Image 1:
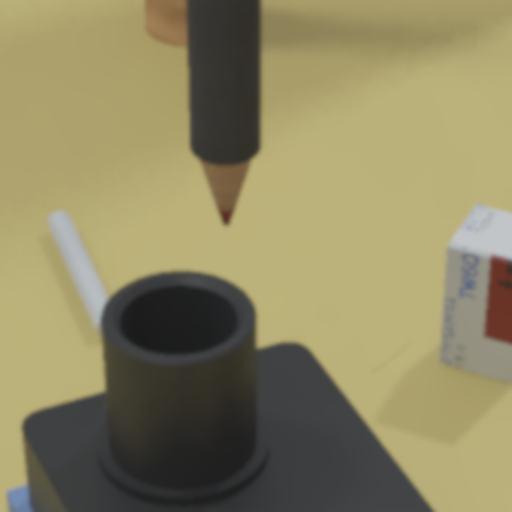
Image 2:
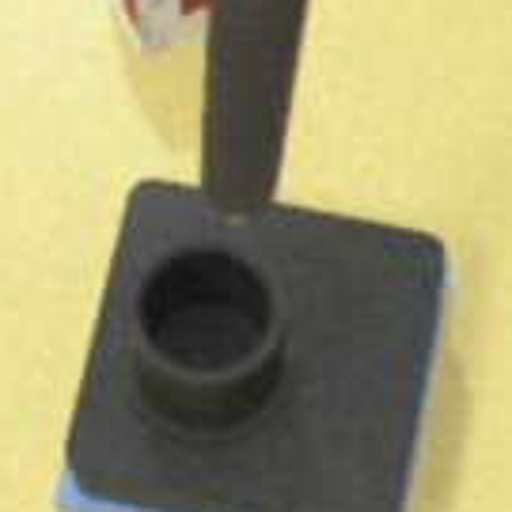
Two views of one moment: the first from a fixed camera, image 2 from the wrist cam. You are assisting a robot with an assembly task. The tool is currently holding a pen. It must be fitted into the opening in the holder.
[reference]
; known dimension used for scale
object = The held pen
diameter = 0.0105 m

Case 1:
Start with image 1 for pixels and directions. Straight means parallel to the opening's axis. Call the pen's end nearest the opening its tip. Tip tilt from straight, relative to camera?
2° away from the camera.

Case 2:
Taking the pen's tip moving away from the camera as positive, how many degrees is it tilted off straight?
2°

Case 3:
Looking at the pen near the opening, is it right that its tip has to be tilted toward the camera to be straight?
Yes

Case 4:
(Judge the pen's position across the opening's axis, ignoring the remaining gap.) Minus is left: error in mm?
7.6 mm

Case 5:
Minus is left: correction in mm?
-7.6 mm

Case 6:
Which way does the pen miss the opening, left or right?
right
